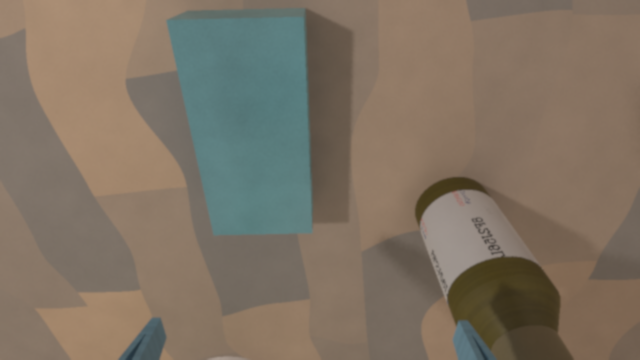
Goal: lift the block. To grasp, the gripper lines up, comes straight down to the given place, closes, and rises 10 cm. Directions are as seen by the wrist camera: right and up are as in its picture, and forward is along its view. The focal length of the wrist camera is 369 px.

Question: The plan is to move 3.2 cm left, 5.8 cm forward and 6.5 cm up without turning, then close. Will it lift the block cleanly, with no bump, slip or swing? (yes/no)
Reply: no

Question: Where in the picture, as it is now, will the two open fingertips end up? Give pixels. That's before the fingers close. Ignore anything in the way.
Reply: (148, 146) and (347, 150)

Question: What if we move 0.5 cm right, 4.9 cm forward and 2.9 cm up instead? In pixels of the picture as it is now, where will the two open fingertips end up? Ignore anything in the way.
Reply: (218, 221) and (427, 224)

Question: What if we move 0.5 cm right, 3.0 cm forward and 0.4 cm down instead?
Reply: (208, 307) and (441, 309)
